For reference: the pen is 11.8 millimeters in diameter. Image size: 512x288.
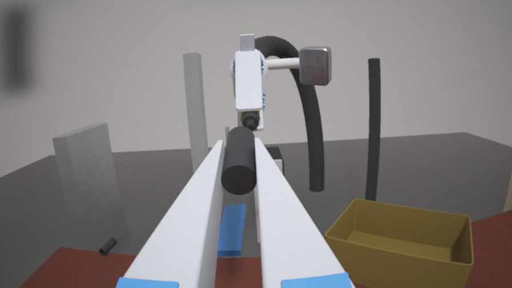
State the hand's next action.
Shift the gripped marker cap 5.8 mm right and 2.9 mm toward the camera. Then guide it straight on.

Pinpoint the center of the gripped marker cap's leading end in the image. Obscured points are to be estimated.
[240, 138]

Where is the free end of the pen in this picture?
[250, 126]

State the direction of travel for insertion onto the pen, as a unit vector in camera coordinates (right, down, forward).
[-0.03, -0.43, 0.90]

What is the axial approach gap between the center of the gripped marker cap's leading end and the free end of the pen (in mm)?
11.6 mm

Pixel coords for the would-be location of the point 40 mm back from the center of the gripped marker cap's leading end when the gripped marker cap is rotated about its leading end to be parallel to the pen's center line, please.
[239, 175]

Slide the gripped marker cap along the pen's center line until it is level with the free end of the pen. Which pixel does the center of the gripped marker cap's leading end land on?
[241, 130]
